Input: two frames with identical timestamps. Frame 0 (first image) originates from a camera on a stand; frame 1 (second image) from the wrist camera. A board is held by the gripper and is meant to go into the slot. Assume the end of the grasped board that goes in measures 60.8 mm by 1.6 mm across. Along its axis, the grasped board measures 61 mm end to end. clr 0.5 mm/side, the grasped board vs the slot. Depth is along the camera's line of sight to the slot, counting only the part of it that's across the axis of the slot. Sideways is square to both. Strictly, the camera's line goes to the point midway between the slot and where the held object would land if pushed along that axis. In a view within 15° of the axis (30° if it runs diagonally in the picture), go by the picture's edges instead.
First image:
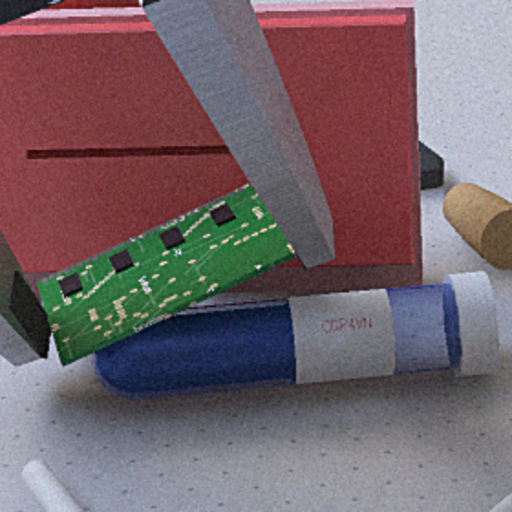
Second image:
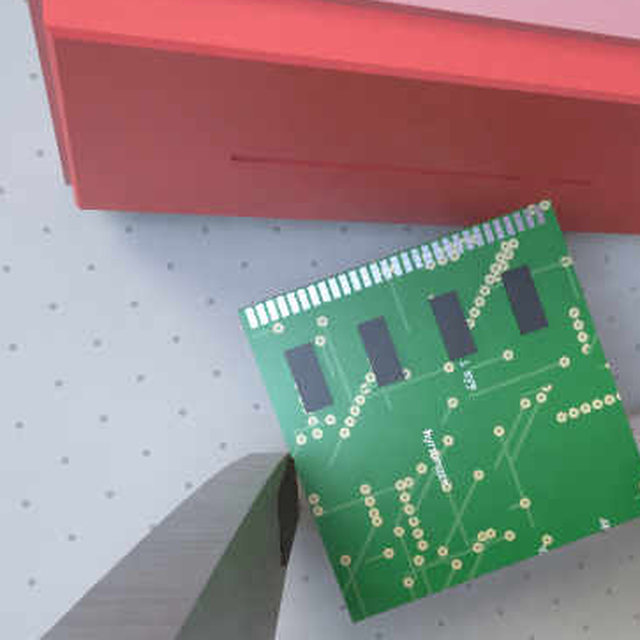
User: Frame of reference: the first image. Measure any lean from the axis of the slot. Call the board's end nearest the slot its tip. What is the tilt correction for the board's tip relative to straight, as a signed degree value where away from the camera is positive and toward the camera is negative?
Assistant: -11°

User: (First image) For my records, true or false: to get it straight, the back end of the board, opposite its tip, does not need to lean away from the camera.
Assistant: False

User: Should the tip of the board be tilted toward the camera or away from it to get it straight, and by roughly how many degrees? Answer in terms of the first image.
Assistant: Toward the camera, 11°

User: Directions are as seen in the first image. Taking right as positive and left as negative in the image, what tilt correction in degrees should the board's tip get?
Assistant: 14°

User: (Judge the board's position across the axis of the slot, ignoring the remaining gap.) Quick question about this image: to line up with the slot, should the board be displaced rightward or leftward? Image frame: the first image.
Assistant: It should be displaced leftward.

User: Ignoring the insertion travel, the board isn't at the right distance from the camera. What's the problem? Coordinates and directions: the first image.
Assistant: It's too far from the camera.

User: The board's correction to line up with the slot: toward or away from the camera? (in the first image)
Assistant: Toward

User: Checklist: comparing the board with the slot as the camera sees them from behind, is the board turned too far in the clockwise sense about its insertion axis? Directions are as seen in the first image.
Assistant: No

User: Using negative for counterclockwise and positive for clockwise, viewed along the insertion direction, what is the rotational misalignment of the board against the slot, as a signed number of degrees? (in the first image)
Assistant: -19°

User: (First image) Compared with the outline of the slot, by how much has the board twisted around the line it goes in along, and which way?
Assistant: Anticlockwise, 19°.
